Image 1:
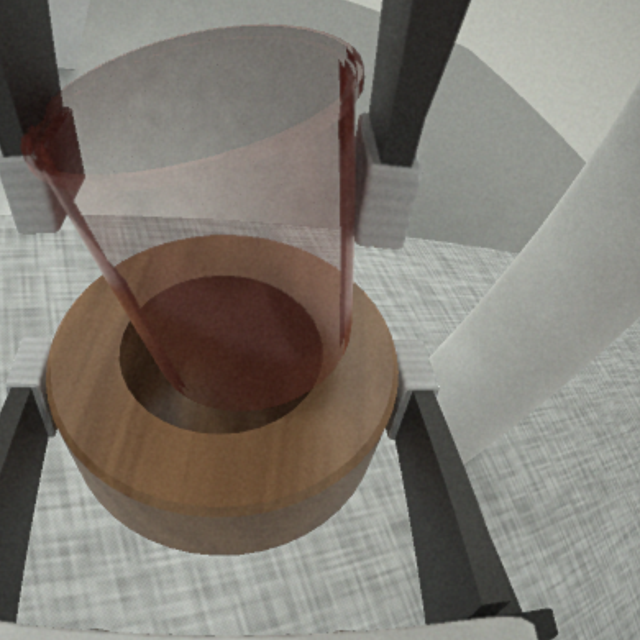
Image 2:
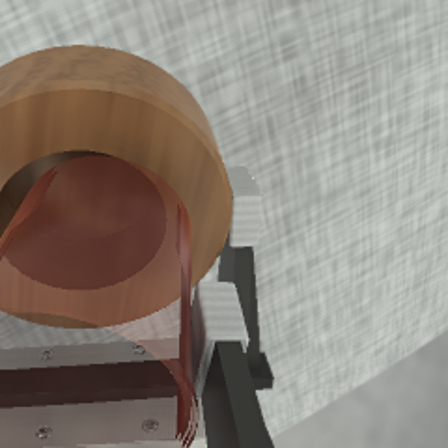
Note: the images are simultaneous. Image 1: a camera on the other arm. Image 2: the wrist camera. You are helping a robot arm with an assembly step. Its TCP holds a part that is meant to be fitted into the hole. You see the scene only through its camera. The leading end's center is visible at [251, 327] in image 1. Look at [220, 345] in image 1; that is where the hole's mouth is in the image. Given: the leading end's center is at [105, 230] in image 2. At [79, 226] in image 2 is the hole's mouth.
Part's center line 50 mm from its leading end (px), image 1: [196, 123]
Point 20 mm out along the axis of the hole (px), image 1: [218, 281]
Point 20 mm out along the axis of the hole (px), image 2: [79, 276]
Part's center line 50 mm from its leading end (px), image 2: [64, 380]
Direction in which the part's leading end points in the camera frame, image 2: [0.18, -0.69, 0.70]
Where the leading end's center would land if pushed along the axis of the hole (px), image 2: [105, 220]
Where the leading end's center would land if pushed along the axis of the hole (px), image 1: [251, 340]

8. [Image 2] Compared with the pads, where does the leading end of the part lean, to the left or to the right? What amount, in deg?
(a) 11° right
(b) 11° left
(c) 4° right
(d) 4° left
a

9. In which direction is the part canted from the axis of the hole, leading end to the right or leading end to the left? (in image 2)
Right

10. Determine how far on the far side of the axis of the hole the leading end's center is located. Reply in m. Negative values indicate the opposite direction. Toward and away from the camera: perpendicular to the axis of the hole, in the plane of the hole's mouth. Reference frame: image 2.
-0.002

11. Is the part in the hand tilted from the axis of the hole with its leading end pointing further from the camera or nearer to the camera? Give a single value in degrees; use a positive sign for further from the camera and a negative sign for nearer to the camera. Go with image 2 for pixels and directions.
0

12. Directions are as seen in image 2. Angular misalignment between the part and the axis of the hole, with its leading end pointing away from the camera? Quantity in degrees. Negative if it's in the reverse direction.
0
